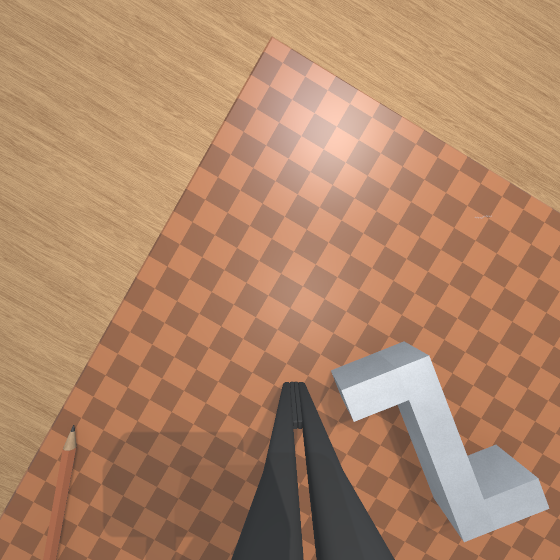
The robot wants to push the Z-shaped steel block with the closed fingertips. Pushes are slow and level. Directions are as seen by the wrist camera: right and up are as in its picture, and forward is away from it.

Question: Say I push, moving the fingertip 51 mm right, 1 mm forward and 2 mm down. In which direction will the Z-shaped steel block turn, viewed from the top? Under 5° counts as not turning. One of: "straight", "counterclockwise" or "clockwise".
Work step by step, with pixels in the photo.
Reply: The push goes from [293, 384] to [373, 387].
In the photo, it goes mostly right.
The center of mass is at [431, 434]. Projected to the push's height, it's at [424, 426].
The push's line passes above the center of mass.
Pushing right, above the center of mass, turns it clockwise.
Answer: clockwise

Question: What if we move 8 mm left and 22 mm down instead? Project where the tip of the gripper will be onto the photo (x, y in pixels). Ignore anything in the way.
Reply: [280, 418]
